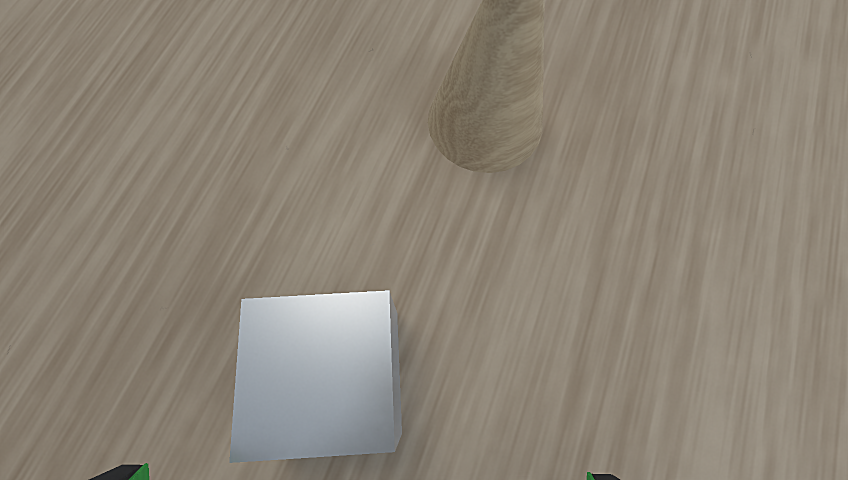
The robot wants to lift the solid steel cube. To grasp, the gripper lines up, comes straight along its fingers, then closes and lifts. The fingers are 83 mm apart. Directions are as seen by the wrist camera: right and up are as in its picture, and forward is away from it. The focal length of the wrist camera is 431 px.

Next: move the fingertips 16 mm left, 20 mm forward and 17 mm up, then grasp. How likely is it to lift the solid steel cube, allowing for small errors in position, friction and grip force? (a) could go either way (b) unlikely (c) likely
c

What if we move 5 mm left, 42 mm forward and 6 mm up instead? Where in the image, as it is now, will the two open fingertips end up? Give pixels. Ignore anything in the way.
(223, 371) and (512, 377)

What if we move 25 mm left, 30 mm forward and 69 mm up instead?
(124, 143) and (445, 149)
